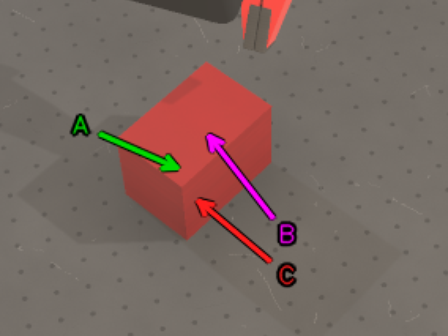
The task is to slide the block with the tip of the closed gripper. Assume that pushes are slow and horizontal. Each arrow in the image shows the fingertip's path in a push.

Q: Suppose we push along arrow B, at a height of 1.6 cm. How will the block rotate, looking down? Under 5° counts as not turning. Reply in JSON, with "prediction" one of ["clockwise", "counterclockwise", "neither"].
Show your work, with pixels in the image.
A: The push goes from [272, 217] to [209, 136].
In the image, it goes mostly up.
The center of mass is at [196, 151]. Projected to the push's height, it's at [197, 160].
The push's line passes right of the center of mass.
Pushing up, right of the center of mass, turns it counterclockwise.
Answer: {"prediction": "counterclockwise"}
